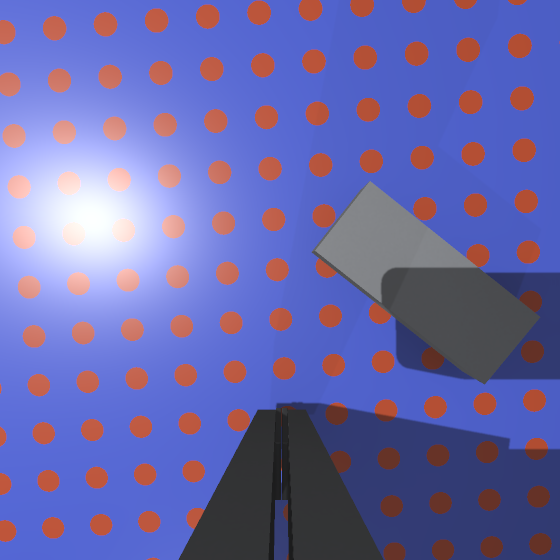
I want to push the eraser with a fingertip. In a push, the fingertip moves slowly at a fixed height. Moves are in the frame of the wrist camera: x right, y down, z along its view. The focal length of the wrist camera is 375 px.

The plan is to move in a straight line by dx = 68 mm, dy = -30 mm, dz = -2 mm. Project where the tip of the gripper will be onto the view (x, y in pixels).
[548, 318]

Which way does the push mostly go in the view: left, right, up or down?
right

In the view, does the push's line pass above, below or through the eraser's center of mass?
Below it

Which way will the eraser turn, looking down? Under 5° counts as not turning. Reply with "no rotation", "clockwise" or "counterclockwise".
counterclockwise
